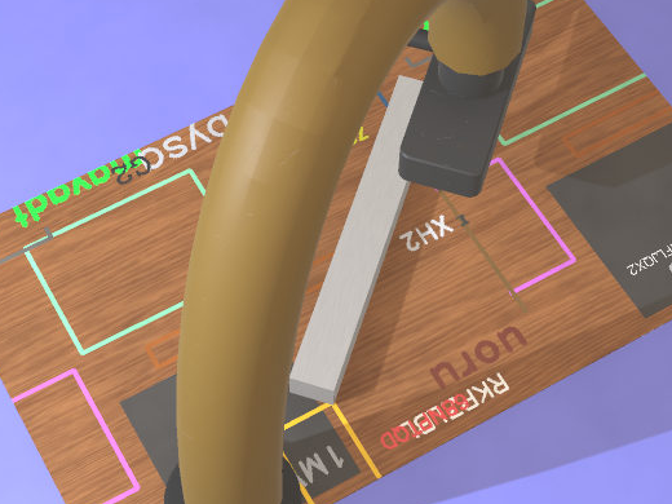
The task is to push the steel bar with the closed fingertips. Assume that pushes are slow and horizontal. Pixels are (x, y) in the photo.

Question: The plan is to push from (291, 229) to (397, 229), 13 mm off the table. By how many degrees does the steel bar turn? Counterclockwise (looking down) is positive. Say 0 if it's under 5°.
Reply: 0
